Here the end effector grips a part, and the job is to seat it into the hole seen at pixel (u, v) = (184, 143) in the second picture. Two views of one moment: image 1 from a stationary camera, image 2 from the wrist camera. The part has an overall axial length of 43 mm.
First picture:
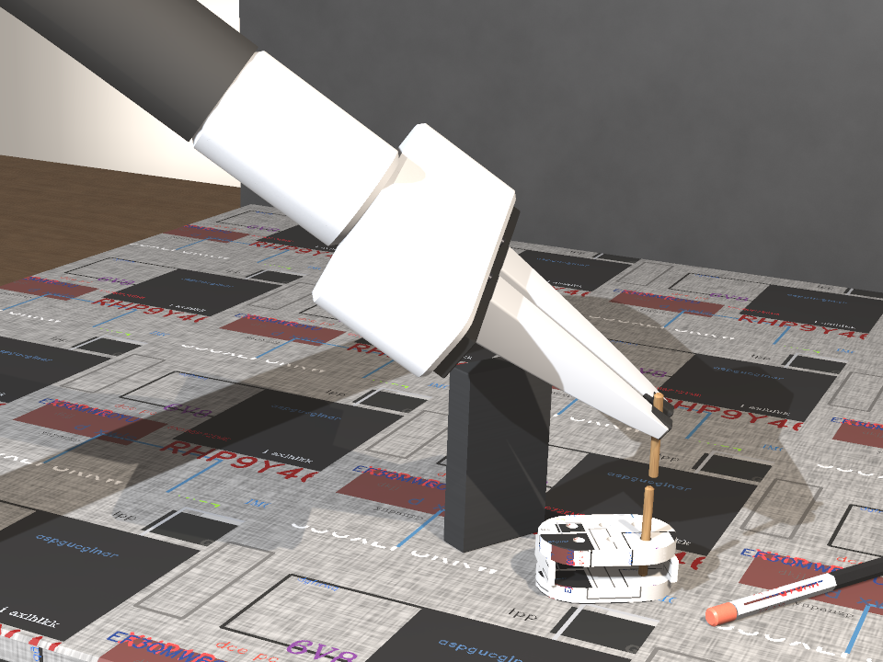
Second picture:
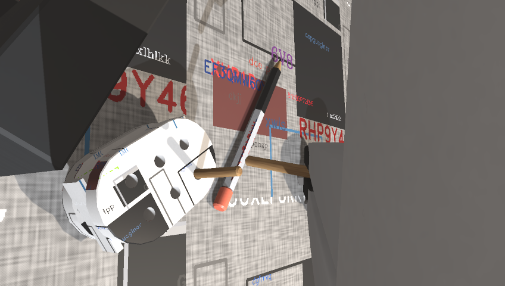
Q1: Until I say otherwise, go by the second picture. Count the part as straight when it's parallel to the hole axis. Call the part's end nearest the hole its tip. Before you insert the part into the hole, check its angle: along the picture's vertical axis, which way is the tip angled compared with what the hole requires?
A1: Up

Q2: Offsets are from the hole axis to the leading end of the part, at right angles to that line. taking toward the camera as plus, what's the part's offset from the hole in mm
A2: -6.8 mm

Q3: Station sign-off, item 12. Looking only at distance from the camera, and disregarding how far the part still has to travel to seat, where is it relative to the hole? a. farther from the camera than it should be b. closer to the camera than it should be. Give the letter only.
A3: a

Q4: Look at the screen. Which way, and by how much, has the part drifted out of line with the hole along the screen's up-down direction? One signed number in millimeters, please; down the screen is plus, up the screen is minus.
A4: +9.8 mm

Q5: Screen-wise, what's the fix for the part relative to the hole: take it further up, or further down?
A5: Take it further up on the screen.
